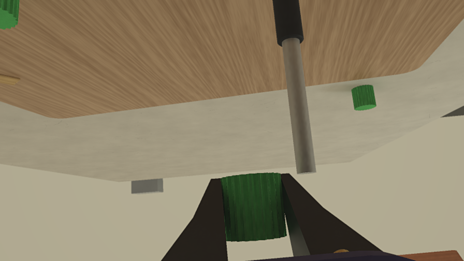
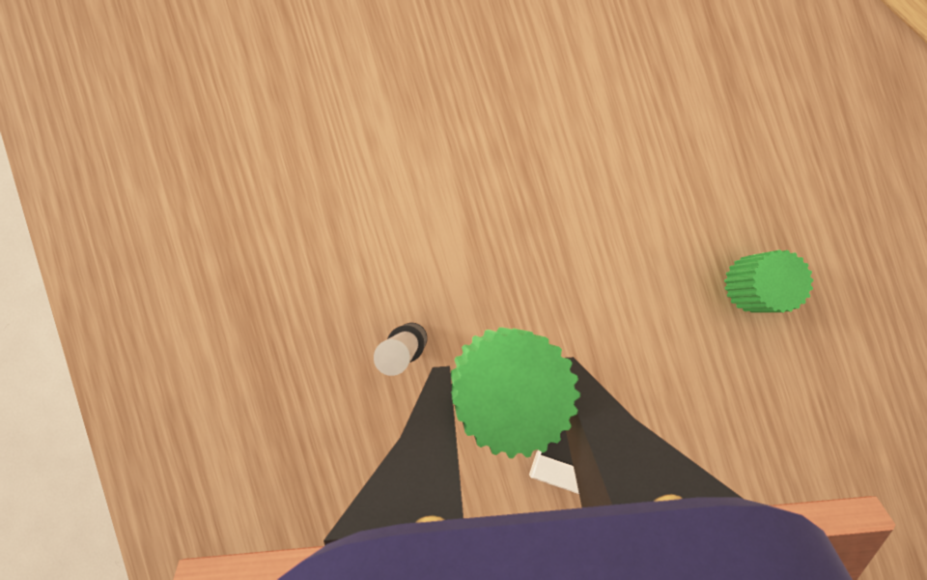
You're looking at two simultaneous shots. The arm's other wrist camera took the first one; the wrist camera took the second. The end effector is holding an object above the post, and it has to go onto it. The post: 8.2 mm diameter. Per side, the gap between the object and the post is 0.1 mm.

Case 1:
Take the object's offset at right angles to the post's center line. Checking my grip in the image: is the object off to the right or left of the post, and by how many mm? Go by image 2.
Right, 25.5 mm
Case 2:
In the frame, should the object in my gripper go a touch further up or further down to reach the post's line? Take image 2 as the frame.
up
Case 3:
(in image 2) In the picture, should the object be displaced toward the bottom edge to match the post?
No
